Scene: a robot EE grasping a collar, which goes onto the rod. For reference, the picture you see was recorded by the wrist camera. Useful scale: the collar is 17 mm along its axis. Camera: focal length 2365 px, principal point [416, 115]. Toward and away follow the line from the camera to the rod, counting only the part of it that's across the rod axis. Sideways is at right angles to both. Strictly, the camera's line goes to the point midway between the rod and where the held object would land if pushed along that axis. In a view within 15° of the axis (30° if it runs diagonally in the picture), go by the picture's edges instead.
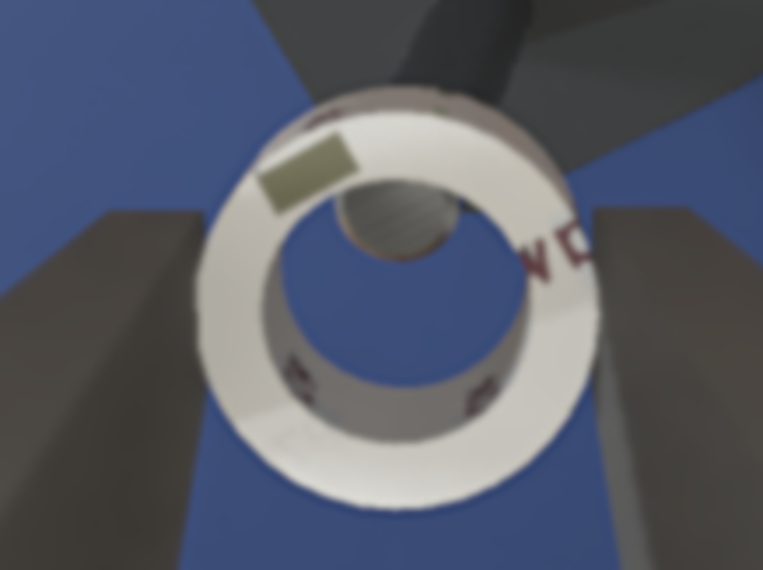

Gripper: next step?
Swing the collar's tail end 2° to the left and 14° further from the camera, pivoting on its leading end. Then slide it straight on.
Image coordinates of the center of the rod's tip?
[394, 207]
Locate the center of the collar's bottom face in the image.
[403, 267]
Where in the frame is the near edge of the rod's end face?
[414, 162]
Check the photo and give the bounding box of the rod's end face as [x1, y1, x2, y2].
[343, 158, 446, 256]
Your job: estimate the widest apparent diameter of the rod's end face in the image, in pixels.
106 px
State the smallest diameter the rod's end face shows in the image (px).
96 px
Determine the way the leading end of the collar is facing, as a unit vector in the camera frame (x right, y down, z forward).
[0.03, -0.12, 0.99]
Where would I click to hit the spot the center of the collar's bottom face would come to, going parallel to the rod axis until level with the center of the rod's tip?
[411, 250]
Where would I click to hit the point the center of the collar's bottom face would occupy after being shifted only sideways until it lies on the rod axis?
[387, 224]
